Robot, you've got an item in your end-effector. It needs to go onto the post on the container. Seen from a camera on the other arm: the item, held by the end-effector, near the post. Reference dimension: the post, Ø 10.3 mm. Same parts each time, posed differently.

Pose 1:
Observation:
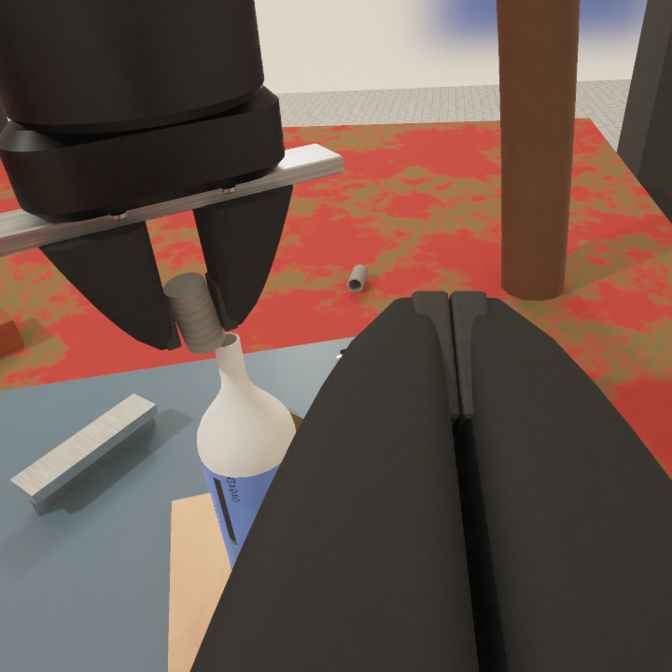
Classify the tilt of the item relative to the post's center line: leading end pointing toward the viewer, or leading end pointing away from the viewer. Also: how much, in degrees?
Away, 5°
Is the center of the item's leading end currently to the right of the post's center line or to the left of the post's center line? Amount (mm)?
Left, 7.5 mm
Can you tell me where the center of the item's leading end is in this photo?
[206, 341]
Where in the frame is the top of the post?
[226, 339]

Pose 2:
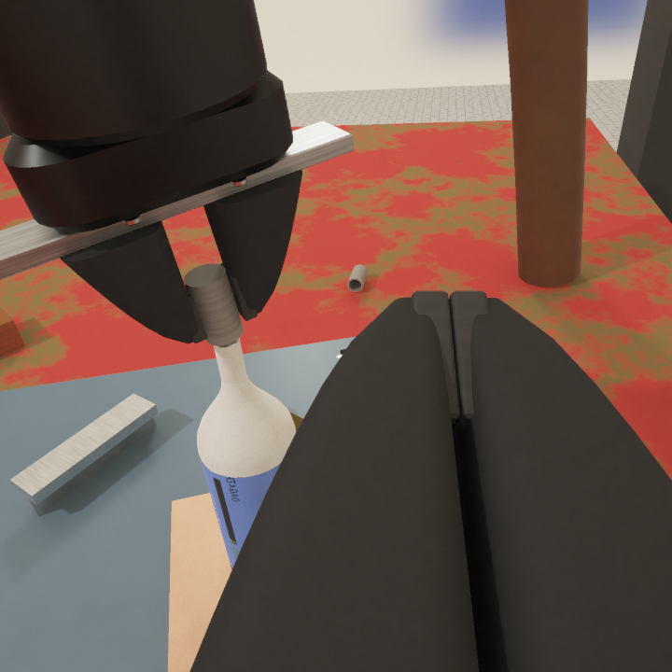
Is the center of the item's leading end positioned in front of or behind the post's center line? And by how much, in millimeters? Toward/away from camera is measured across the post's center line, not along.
0.0 mm
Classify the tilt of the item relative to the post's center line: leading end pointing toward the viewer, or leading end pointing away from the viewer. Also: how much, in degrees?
Away, 4°
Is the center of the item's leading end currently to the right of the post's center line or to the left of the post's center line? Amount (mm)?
0.0 mm
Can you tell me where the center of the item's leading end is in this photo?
[224, 333]
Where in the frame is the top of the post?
[226, 339]

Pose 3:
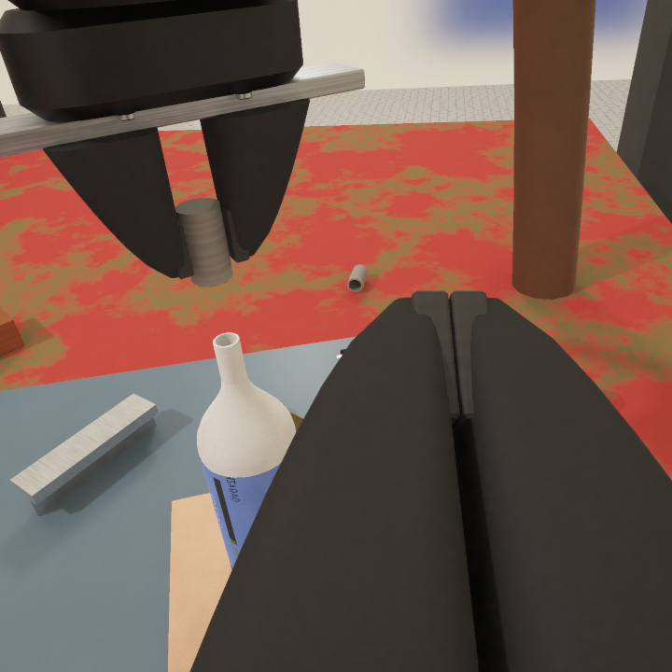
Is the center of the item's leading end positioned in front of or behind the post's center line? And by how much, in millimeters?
0.0 mm
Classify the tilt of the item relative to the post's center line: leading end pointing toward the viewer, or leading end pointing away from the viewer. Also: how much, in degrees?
0°
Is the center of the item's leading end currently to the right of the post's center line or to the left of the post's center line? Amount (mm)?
0.0 mm
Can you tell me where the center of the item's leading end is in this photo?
[212, 277]
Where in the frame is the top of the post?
[226, 339]

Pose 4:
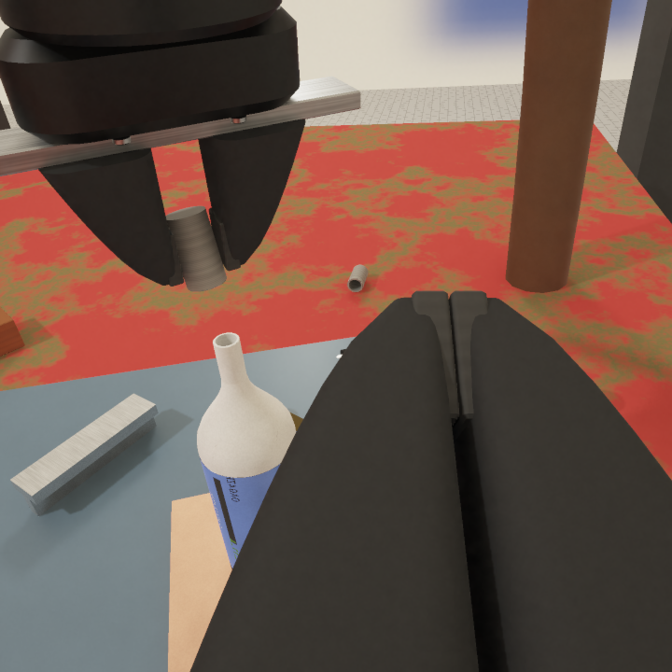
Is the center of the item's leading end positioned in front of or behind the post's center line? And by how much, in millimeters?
Behind, 4.8 mm
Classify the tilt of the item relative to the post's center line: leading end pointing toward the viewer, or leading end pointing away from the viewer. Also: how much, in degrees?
Toward, 8°
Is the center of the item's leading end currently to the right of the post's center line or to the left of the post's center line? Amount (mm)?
Left, 2.3 mm
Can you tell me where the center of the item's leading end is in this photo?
[207, 283]
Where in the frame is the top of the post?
[226, 339]

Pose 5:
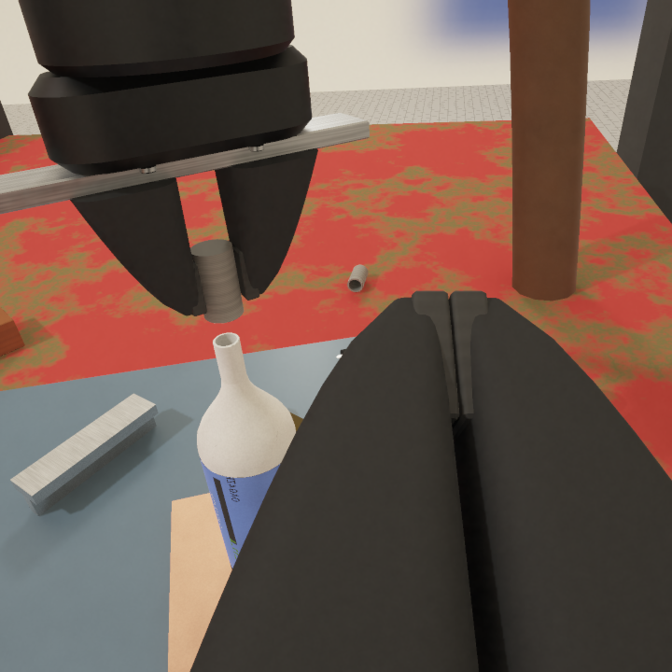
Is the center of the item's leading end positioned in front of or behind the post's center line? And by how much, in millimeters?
Behind, 1.0 mm
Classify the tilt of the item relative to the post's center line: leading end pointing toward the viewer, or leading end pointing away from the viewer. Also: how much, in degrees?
Toward, 2°
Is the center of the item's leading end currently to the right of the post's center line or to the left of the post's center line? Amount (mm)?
Right, 1.4 mm
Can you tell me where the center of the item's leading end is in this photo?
[224, 313]
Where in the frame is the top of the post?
[226, 339]

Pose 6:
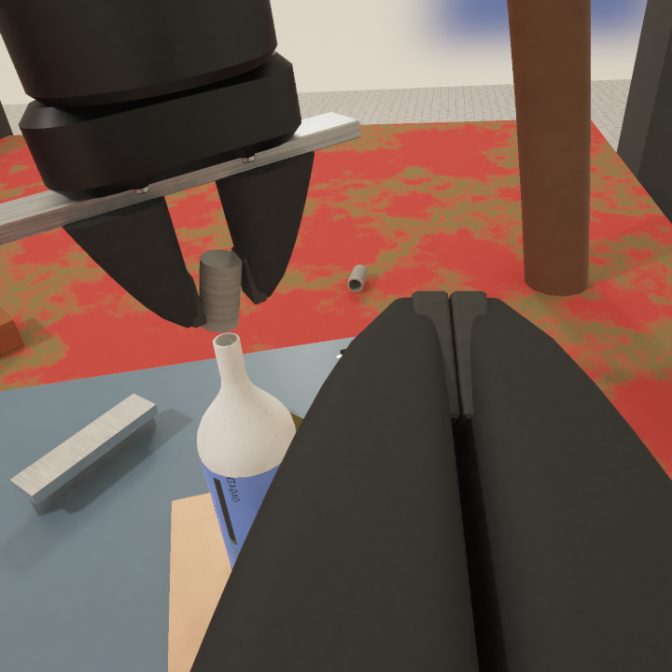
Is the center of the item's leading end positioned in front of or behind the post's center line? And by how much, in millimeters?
Behind, 1.9 mm
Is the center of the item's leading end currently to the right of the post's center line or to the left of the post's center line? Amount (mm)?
Left, 1.3 mm
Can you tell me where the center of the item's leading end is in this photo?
[218, 322]
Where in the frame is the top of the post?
[226, 339]
